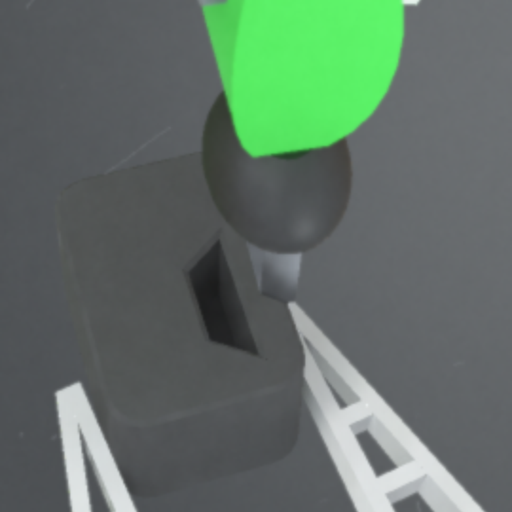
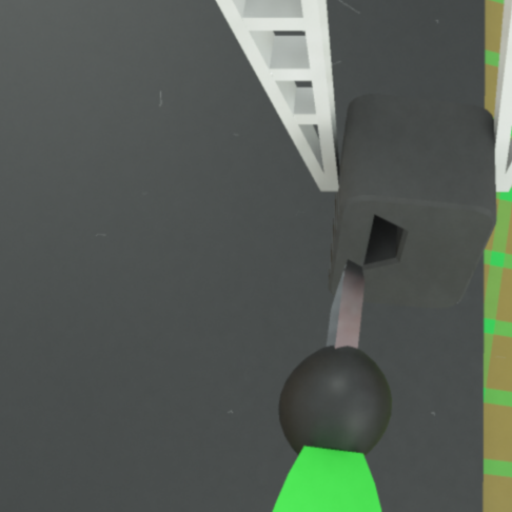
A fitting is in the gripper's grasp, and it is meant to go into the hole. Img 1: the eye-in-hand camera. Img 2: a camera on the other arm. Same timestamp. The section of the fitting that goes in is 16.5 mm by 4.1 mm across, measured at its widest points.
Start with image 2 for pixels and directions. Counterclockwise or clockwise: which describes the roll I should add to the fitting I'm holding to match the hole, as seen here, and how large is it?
Counterclockwise, 4.2°.
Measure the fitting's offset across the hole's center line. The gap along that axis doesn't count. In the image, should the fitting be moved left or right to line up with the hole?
Right
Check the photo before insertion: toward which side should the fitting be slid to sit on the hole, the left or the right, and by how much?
The right, 5.9 mm
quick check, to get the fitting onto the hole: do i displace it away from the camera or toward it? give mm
away from the camera, 2.4 mm
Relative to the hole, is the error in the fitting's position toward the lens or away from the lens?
Toward the lens
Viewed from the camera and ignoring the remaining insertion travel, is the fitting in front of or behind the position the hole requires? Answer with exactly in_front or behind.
in_front
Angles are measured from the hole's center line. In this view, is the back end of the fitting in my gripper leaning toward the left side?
Yes
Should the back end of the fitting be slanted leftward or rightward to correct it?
It should be slanted rightward.
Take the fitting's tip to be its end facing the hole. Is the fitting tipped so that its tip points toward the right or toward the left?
Its tip points toward the right.
